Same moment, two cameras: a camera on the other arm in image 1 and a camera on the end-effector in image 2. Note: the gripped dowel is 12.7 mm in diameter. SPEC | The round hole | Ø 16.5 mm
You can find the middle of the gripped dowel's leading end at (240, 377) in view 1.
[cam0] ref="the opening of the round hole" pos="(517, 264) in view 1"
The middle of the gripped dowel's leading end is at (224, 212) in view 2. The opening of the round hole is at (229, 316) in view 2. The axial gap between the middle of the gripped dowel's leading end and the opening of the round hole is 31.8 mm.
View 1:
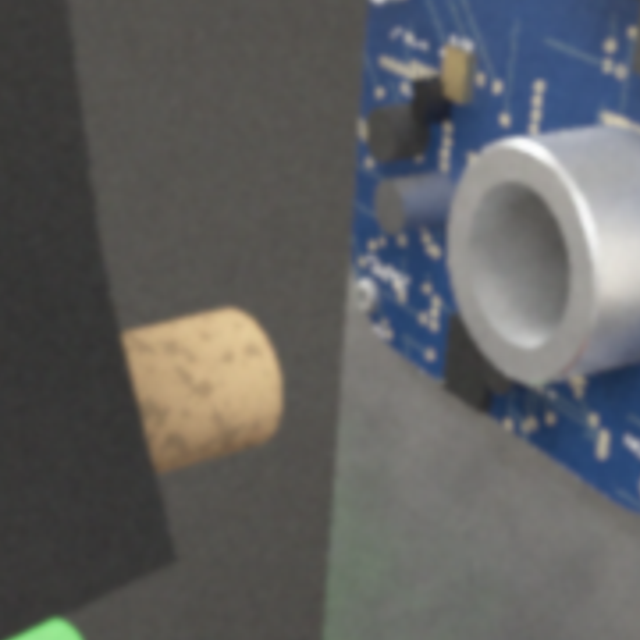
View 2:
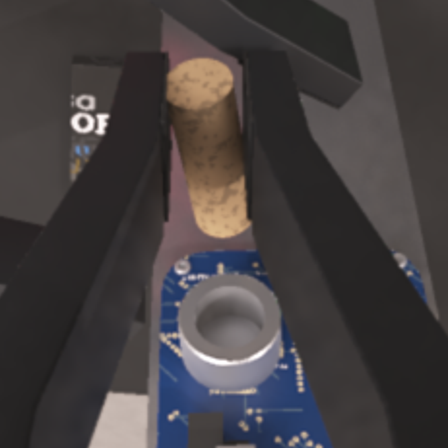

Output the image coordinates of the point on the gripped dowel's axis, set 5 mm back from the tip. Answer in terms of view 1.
(195, 389)
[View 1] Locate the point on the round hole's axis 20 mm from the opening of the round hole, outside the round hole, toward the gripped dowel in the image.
(350, 297)
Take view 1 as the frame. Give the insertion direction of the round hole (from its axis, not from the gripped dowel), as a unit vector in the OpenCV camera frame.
[0.83, -0.24, 0.50]
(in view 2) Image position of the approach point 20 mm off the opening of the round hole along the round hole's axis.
(227, 267)
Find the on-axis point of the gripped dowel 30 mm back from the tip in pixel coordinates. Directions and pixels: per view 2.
(205, 117)
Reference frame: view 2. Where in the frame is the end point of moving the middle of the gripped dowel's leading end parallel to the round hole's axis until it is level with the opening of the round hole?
(228, 294)
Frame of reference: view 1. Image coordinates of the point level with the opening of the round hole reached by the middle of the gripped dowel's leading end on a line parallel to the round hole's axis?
(511, 319)
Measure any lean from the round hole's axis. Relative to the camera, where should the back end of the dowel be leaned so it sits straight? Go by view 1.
Away from the camera
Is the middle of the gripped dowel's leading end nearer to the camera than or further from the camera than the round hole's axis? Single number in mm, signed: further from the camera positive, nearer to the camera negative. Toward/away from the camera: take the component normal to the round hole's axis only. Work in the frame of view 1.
+3
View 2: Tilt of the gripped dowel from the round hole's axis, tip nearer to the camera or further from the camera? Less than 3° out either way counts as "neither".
neither
